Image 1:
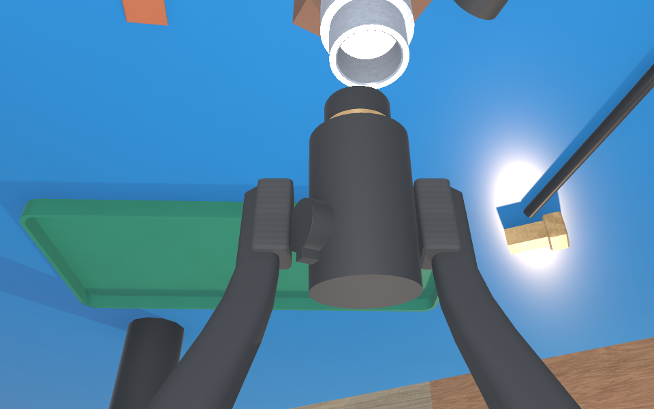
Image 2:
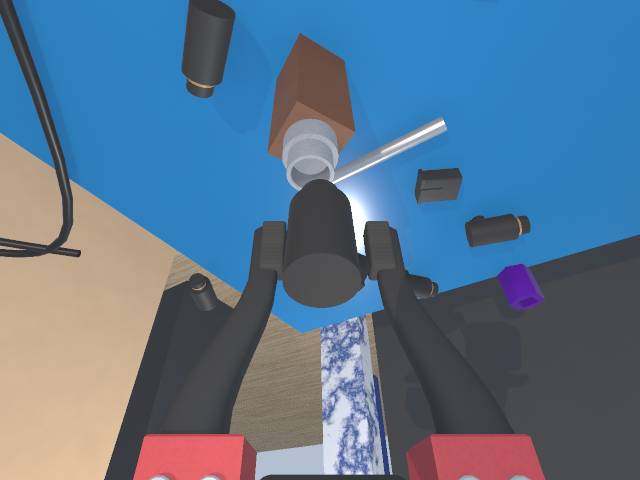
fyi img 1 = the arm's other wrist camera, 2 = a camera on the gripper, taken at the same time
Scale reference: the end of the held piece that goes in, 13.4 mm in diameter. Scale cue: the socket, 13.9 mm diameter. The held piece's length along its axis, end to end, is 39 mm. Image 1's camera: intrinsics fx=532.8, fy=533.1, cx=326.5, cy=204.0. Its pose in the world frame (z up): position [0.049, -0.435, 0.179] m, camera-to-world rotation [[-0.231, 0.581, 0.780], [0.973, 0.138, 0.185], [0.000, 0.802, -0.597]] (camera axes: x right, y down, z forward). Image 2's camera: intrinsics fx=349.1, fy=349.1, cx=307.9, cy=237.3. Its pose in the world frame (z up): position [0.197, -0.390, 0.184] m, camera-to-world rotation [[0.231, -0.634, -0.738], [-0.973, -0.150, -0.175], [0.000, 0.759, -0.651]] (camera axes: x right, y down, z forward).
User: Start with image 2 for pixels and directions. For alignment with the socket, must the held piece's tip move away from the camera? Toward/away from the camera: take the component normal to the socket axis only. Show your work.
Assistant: Image 2: tip at [319, 195], socket at [310, 174]
Image 1: tip at [356, 105], socket at [369, 59]
Let g be the gap along the axis, d the offset away from image 2's camera, and s the offset to the right in image 2
s ≈ 3.1 mm
In image 2 it looks 6.8 mm out along the axis: 0.63 g + 0.78 d - 0.01 s = 6.8
In image 1 it looks 8.9 mm out along the axis: 0.62 g - 0.78 d - 0.07 s = 8.9
Solving: g = 12.8 mm, d = -1.5 mm
Final answer: Yes
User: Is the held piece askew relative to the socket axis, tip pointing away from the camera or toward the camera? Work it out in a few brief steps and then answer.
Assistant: If it were straight, the held piece would be seen about 43° from end-on
It's seen about 32° from end-on
Its rear end leans 43 - 32 = 11° toward the camera, so its tip points away from the camera
Final answer: Away
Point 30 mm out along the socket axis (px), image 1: [377, 164]
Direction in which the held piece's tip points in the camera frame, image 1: [-0.01, -0.89, 0.45]
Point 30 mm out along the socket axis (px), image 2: [310, 238]
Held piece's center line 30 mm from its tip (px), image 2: [321, 256]
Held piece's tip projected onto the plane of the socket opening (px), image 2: [318, 171]
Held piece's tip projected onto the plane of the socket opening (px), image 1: [354, 65]
